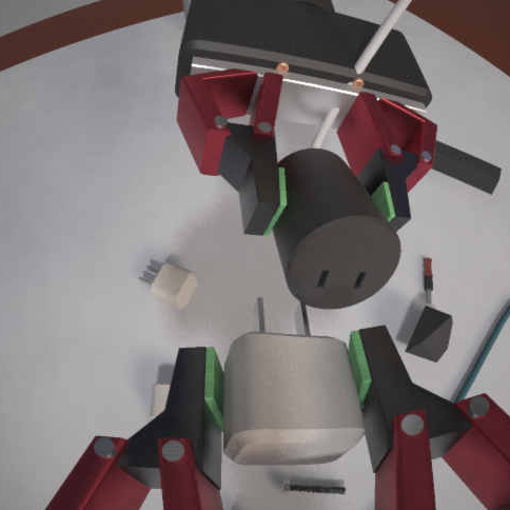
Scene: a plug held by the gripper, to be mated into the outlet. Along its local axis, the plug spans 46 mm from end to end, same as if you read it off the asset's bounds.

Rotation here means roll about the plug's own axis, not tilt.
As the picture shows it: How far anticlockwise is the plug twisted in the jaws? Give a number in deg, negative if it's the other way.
-18.9
